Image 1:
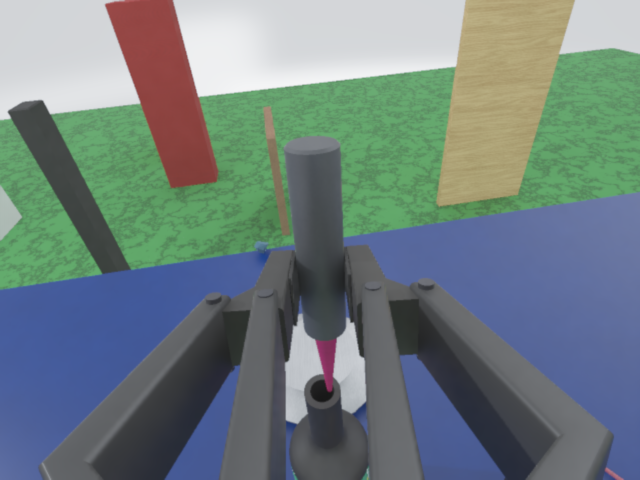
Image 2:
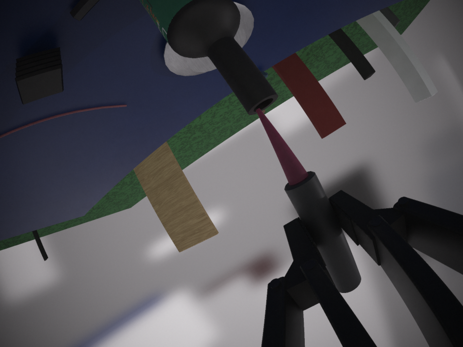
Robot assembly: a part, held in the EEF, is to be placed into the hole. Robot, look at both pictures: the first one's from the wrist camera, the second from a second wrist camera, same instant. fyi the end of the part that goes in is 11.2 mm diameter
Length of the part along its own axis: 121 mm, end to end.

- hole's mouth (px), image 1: (322, 390)
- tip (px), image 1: (329, 389)
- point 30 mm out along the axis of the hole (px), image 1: (317, 353)
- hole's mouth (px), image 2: (263, 105)
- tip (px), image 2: (257, 109)
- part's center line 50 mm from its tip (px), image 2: (306, 193)
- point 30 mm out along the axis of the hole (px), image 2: (296, 155)
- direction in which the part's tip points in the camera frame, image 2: [-0.52, -0.85, -0.06]
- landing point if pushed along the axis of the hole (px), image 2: (257, 108)
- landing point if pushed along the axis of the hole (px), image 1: (329, 390)
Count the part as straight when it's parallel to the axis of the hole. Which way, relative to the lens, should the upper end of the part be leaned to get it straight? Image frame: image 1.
Toward the lens
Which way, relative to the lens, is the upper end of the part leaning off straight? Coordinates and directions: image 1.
Away from the lens
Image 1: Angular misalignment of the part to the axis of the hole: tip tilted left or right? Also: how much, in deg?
left, 1.2°
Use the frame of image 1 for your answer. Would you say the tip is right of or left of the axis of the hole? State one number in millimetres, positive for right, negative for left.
4
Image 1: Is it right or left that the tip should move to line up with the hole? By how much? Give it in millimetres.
left, 4 mm
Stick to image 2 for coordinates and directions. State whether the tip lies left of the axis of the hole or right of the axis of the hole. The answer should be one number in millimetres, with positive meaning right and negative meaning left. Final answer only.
-4
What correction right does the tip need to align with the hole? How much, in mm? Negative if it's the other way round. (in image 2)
4
